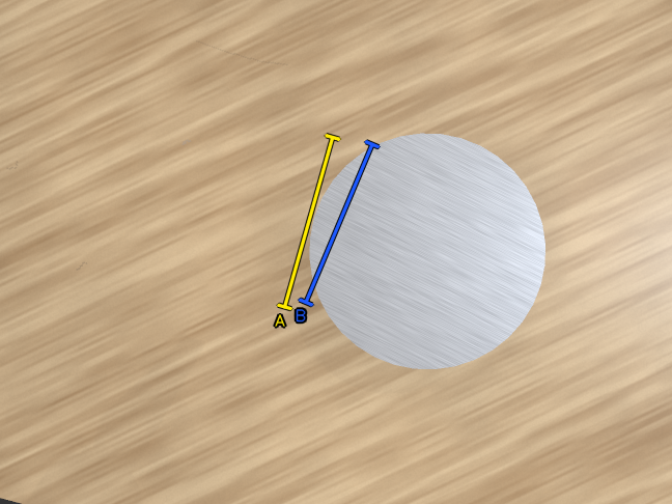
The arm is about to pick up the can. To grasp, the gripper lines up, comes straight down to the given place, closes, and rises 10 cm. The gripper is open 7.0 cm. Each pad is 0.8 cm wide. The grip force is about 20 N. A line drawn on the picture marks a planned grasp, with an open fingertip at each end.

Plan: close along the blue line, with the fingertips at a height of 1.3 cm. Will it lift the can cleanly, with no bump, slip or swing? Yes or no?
No
